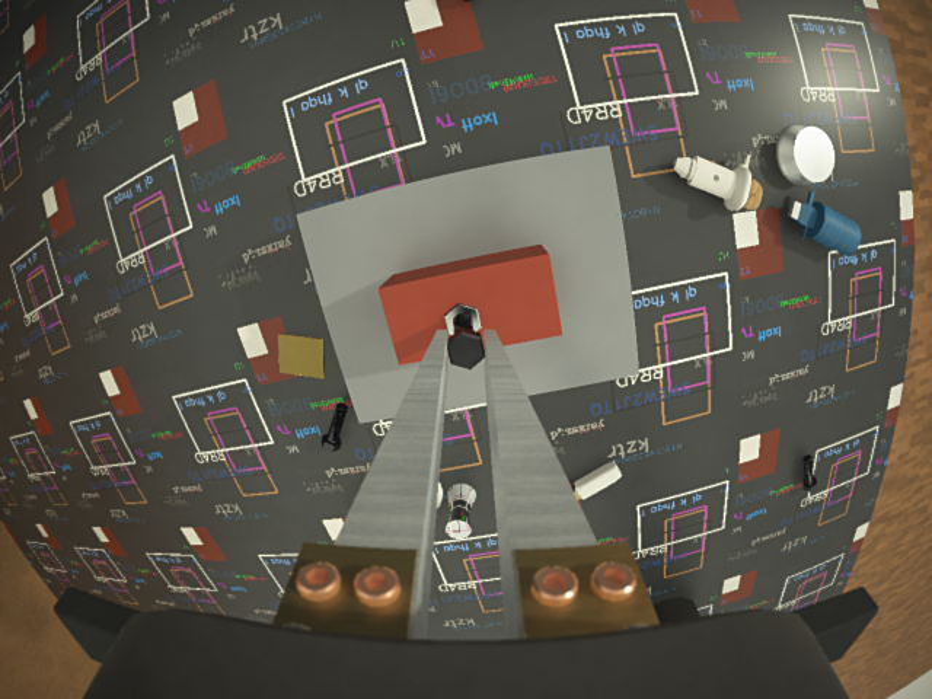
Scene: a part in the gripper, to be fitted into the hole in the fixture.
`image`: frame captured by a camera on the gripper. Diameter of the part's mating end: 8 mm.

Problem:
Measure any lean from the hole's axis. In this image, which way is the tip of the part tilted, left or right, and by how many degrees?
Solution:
Left, 5 degrees
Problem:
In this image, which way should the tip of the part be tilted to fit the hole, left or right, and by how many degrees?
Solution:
Right, 5 degrees
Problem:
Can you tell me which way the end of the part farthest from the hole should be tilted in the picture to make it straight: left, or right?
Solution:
Left
